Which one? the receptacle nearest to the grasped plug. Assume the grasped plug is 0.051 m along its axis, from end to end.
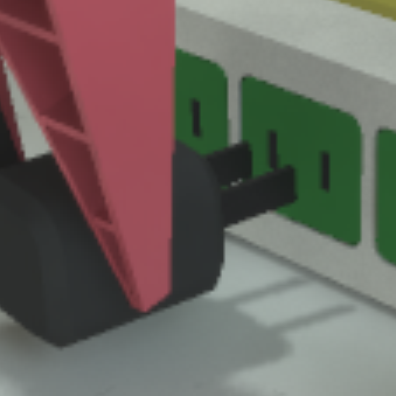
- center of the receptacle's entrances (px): (298, 160)
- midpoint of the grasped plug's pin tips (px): (272, 170)
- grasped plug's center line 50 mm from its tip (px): (15, 263)
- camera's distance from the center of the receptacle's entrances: 40.3 cm
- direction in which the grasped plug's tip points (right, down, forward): [0.87, -0.30, 0.40]

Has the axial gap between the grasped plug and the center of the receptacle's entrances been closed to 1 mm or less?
no
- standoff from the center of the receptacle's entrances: 6.6 mm
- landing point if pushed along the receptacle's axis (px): (301, 159)
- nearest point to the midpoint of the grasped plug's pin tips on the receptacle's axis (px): (269, 171)

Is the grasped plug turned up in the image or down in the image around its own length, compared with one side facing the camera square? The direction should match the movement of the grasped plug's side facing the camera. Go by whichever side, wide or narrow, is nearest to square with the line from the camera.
down

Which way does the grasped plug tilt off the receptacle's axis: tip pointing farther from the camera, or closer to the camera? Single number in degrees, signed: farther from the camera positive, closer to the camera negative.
-8

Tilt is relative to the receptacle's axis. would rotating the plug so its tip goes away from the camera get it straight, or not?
yes
